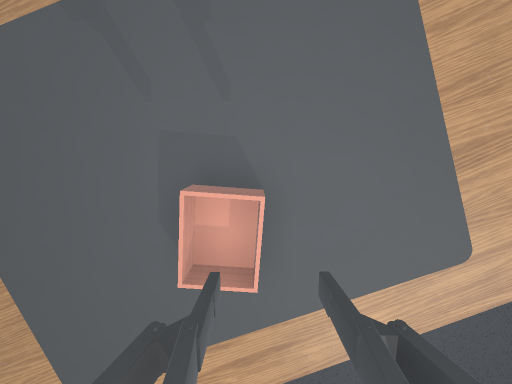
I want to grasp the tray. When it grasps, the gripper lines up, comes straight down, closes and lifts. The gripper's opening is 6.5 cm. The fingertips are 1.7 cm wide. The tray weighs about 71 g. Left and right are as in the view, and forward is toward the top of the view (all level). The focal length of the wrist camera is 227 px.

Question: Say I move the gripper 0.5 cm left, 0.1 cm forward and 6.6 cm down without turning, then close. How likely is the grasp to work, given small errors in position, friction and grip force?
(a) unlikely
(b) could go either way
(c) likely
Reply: b
